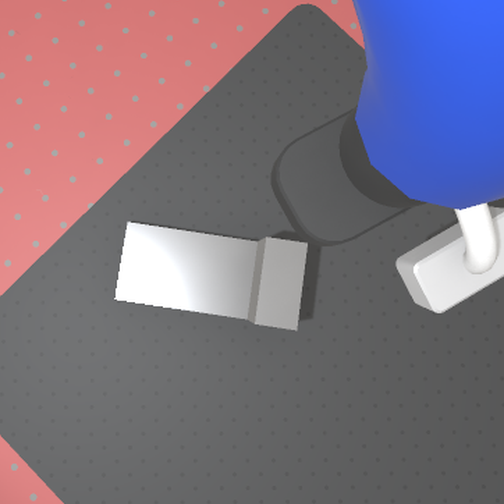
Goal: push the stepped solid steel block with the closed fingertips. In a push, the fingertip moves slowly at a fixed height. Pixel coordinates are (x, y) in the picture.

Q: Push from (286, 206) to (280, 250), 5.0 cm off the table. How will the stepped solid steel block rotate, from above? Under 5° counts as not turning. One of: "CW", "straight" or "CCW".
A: CW

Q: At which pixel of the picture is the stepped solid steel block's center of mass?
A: (233, 277)

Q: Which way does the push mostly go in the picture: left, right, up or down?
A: down
